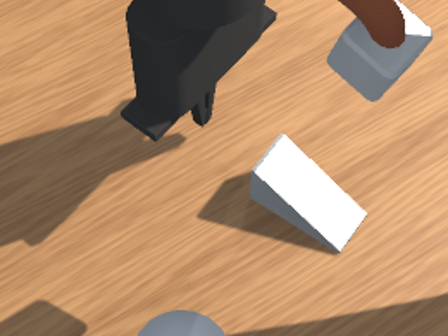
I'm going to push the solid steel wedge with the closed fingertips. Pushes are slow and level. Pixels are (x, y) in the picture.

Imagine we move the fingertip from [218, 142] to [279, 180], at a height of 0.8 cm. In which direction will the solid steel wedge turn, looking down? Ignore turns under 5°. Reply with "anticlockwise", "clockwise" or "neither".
neither
